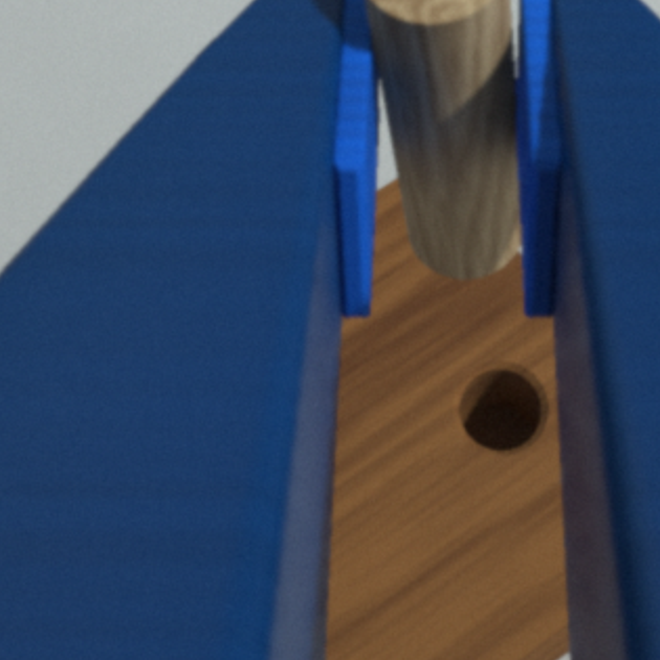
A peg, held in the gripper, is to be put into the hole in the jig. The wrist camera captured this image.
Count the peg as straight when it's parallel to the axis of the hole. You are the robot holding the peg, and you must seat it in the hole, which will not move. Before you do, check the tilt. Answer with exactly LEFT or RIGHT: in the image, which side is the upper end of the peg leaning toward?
LEFT
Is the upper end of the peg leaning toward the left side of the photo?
Yes
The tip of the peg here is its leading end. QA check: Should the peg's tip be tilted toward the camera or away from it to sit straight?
The tip should be tilted 4° away from the camera.
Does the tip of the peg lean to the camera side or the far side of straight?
It leans to the camera side, by 4°.
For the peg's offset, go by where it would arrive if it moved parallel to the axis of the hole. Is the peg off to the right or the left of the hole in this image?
The left
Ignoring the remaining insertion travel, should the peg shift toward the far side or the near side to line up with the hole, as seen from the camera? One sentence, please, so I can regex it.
It should shift toward the far side.
